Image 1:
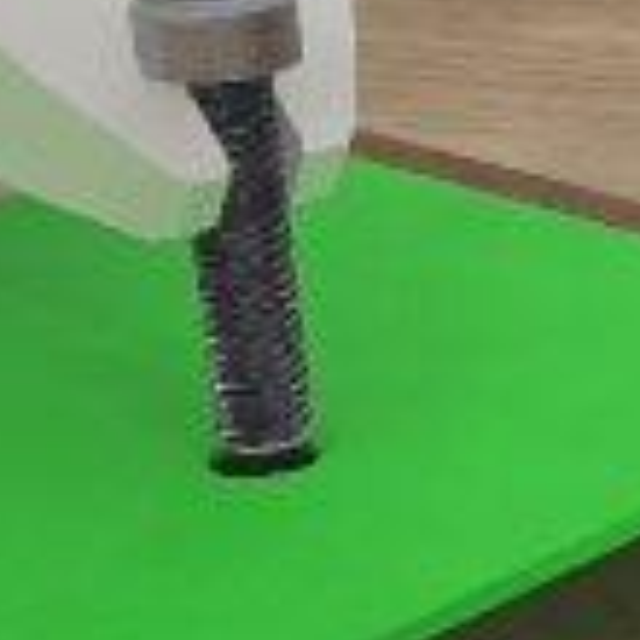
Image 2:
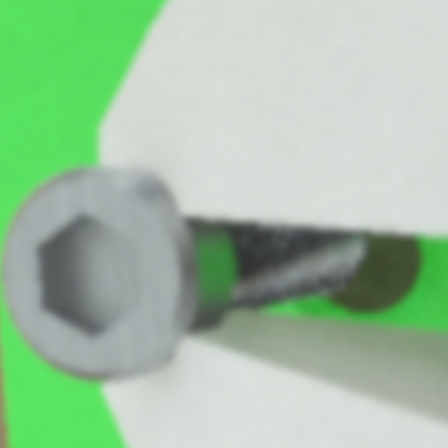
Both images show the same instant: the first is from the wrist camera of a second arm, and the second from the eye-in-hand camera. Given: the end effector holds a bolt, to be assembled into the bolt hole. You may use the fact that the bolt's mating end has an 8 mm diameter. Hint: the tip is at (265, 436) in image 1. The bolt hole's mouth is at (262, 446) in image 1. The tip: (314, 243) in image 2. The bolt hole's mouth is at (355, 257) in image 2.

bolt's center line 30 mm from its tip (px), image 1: (220, 64)
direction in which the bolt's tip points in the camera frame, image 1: [0.05, 0.92, 0.38]
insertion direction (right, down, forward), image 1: [0.03, 0.92, 0.40]
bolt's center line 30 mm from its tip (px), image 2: (133, 269)
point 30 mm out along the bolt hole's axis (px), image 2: (175, 287)
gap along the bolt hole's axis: 2 mm
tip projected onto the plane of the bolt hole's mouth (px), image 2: (323, 242)
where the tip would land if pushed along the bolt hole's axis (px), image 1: (267, 458)
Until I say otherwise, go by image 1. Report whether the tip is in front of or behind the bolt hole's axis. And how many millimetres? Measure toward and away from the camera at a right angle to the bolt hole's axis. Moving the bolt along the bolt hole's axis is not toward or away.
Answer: in front, 3 mm
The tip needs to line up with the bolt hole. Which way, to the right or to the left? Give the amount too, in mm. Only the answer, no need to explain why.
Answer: 0 mm
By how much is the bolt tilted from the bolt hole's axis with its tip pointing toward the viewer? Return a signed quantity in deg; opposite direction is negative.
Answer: 1
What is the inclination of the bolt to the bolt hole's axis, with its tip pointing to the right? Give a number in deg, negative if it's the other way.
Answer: 1
